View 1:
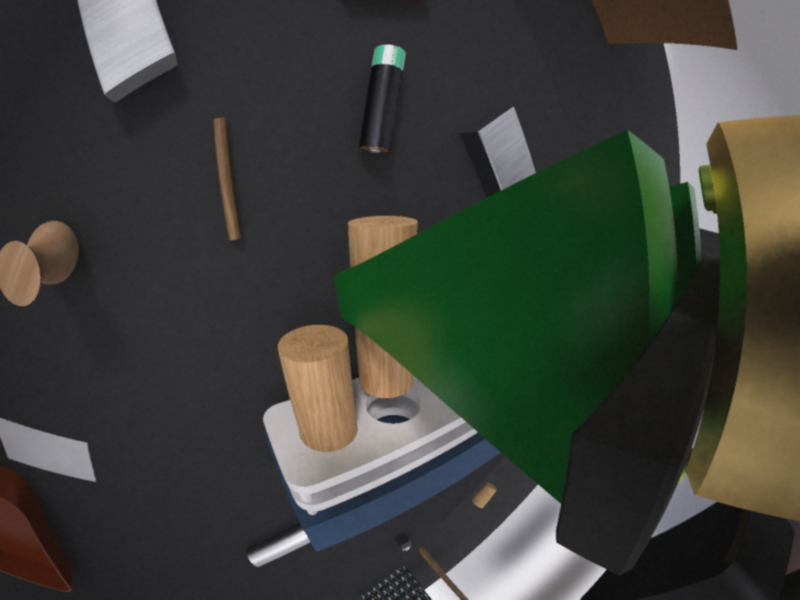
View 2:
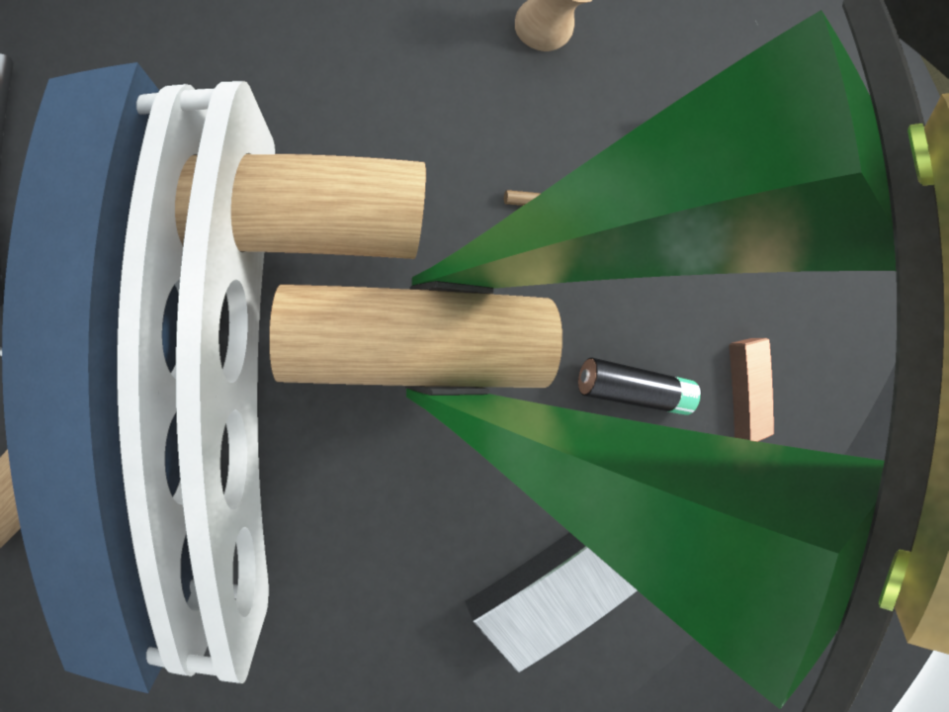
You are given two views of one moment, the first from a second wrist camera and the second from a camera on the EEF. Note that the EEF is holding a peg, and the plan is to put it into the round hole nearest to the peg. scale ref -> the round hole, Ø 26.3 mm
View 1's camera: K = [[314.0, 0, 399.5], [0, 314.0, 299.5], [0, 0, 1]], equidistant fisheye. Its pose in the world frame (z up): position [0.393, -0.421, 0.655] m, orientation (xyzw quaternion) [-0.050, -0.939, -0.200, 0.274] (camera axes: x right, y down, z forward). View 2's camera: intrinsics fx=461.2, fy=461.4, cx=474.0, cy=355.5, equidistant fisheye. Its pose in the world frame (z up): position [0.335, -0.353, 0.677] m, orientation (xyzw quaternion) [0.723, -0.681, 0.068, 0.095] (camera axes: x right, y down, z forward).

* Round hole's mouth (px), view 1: x=393, y=404
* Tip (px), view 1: x=386, y=379
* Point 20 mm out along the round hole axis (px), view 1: x=392, y=371
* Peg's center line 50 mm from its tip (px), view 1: x=383, y=279
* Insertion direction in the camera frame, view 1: [0.00, 0.91, 0.41]
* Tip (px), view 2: x=279, y=333
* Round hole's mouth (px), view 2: x=234, y=331
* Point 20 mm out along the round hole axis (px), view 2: x=309, y=334
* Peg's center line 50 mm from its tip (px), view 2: x=464, y=339
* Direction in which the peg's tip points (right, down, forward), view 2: [-0.97, -0.03, -0.23]
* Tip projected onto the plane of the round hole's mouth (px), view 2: x=240, y=331
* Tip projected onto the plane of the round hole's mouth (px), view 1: x=387, y=397
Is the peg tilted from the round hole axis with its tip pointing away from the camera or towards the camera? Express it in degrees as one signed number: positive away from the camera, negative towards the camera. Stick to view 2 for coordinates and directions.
0.2
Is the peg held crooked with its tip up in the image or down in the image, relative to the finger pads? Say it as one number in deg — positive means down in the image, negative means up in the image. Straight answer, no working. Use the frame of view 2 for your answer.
0.6
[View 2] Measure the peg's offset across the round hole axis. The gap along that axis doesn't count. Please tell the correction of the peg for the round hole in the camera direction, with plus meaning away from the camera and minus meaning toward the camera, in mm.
-5.7 mm
